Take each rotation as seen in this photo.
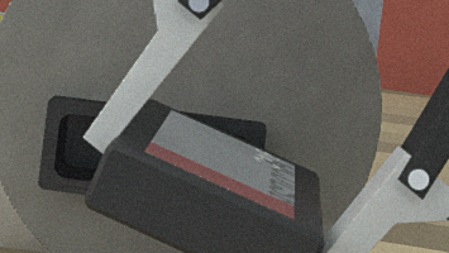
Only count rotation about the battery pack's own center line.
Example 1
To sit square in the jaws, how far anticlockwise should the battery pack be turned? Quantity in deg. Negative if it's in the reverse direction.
-15
